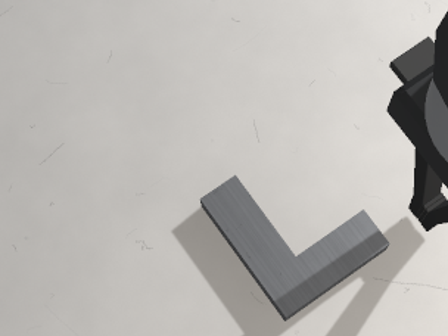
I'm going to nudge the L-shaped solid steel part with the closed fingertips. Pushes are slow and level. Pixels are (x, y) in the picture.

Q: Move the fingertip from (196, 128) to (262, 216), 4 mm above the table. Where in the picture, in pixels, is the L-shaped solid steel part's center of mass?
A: (289, 250)

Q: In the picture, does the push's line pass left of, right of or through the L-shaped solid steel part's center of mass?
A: Through it

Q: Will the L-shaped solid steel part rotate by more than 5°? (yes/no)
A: no
